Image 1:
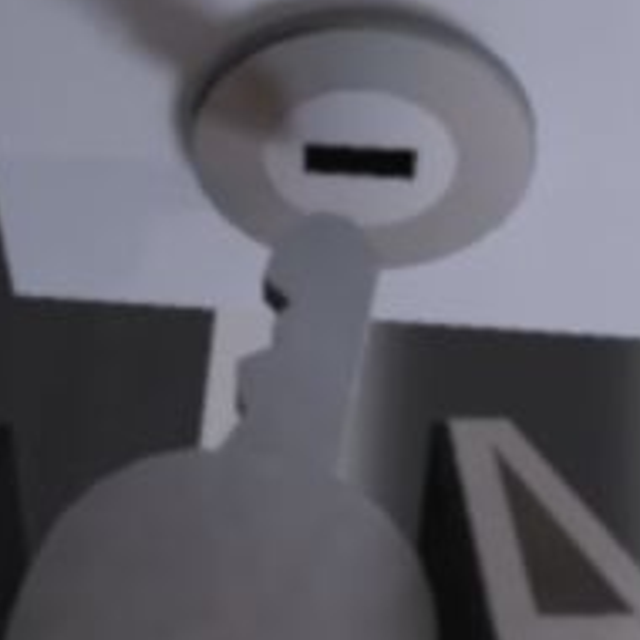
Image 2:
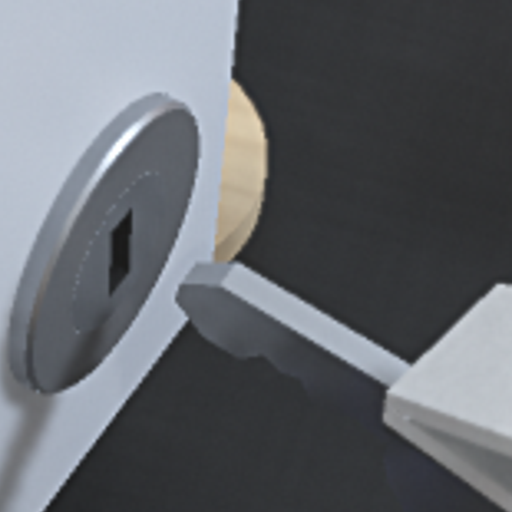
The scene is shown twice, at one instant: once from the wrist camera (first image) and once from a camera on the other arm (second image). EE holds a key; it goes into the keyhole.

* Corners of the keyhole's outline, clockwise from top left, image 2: (131, 206), (129, 272), (108, 298), (109, 232)
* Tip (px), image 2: (185, 281)
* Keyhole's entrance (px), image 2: (119, 253)
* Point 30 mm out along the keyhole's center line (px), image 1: (341, 554)

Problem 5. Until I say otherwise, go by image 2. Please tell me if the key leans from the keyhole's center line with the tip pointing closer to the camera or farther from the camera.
Closer

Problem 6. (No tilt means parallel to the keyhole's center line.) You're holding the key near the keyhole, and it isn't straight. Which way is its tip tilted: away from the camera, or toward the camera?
toward
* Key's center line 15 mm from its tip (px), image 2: (352, 381)
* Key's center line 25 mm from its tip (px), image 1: (246, 559)
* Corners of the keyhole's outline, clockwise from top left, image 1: (303, 142), (417, 149), (414, 179), (302, 172)
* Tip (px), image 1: (333, 226)
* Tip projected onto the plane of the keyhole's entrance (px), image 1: (336, 174)
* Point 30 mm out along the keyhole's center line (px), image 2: (471, 430)
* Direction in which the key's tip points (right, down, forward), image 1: [0.23, -0.67, 0.71]
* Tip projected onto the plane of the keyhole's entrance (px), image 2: (129, 253)
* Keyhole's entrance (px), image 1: (359, 161)

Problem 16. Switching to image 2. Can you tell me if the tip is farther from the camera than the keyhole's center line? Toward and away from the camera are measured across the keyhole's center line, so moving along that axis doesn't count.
Yes

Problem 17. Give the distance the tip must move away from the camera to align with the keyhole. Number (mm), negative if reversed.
-2.2

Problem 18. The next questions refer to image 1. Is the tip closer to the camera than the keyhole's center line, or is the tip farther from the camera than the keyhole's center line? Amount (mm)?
Farther, 1.5 mm

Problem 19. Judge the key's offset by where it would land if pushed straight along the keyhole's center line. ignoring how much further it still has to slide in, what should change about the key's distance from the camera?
make it closer
